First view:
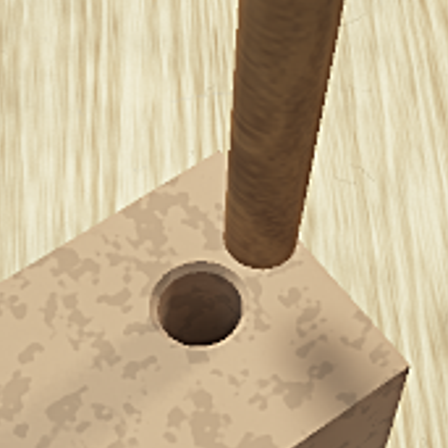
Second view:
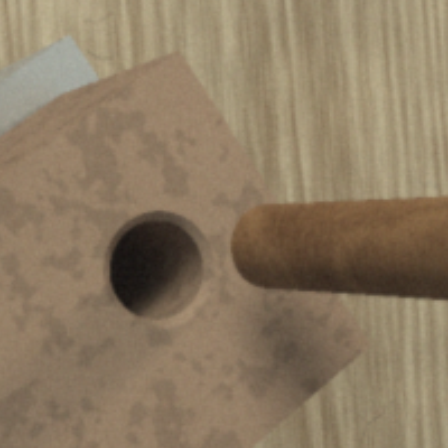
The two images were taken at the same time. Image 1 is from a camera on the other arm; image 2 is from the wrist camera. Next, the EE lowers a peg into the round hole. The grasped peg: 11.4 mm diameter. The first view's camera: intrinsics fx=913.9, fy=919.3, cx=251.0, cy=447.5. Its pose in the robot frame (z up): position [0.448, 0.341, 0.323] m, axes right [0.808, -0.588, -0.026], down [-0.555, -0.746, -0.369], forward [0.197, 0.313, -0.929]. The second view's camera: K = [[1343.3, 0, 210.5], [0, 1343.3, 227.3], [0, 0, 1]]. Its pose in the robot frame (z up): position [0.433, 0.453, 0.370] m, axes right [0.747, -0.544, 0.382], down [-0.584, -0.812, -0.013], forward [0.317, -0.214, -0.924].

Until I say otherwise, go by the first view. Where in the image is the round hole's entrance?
x=199, y=304

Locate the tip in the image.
x=259, y=240

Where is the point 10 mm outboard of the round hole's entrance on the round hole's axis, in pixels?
x=194, y=271

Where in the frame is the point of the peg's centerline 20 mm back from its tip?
x=271, y=153

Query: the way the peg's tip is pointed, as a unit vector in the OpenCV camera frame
[-0.07, 0.36, 0.93]

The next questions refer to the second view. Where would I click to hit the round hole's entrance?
x=160, y=270

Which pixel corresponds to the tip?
x=264, y=246

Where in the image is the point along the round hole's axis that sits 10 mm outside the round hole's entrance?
x=185, y=271

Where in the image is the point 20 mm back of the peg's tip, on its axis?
x=346, y=247

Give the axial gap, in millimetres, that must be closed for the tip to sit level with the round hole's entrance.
13.2 mm

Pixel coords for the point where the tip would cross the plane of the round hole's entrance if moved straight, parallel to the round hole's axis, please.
x=226, y=246

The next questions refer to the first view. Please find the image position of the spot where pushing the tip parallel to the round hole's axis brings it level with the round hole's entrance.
x=261, y=286

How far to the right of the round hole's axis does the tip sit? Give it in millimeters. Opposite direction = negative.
10.6

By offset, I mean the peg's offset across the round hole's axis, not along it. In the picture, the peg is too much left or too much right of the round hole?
Too much right

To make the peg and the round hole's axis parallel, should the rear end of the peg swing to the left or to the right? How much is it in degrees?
left, 5.3°

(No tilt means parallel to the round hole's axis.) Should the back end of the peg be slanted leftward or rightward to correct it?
It should be slanted leftward.

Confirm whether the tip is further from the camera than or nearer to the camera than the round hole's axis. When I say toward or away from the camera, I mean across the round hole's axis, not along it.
further

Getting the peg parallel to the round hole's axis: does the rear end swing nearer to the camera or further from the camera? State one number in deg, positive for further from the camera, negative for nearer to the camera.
0.8
